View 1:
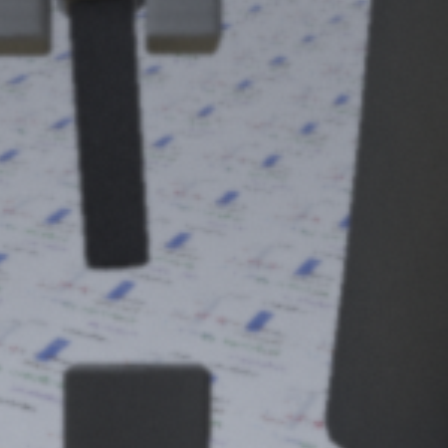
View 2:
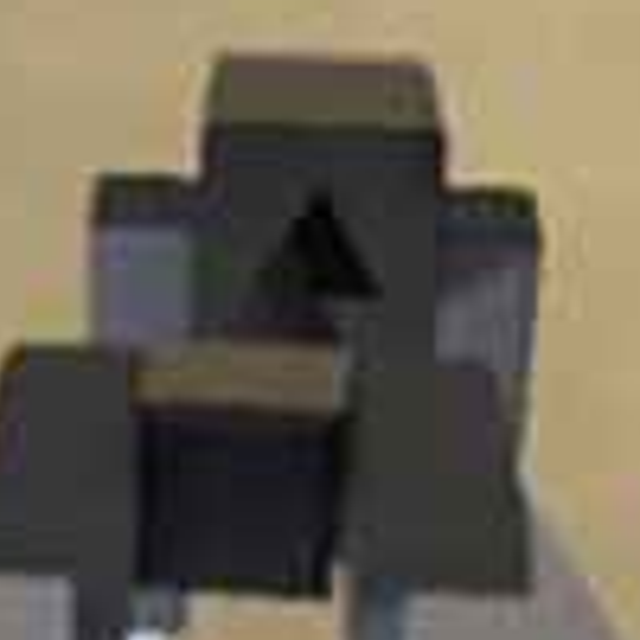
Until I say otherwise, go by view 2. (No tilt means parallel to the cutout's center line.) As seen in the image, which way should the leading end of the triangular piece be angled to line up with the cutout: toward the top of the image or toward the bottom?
top
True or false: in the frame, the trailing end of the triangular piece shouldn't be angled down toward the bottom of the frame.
False
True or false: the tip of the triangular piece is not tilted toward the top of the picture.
True
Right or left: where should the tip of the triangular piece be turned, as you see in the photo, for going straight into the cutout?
left
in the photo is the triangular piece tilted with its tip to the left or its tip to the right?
right
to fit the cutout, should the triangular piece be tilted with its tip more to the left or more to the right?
left
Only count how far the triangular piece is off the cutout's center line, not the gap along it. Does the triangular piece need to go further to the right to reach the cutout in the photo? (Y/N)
Y
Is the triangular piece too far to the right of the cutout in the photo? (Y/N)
N
